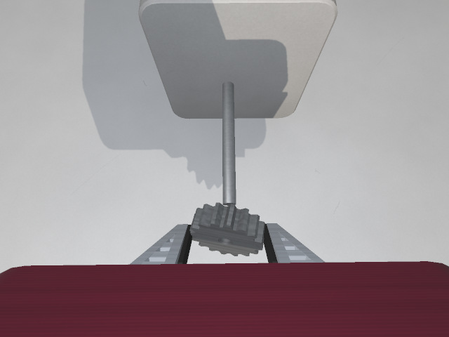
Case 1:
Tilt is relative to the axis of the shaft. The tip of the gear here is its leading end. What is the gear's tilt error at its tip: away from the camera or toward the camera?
The tip is off by 18° away from the camera.
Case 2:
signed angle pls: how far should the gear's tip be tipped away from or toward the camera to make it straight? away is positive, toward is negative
-18°
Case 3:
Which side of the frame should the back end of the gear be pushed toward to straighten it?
Right
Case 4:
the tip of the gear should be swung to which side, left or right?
left
